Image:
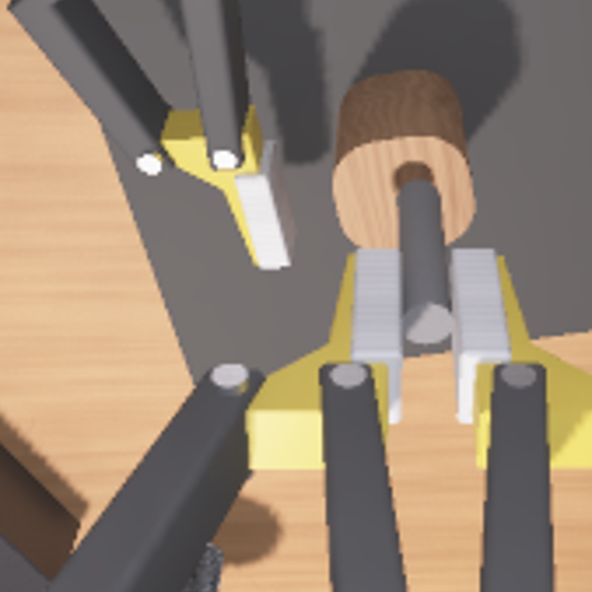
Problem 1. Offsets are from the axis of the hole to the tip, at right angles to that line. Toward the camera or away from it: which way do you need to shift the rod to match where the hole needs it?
Away

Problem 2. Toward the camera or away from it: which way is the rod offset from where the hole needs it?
Toward

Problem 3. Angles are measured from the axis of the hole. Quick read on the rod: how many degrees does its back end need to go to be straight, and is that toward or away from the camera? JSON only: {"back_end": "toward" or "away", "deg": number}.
{"back_end": "toward", "deg": 2}

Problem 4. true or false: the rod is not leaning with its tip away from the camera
true

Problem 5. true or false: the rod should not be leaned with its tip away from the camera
false
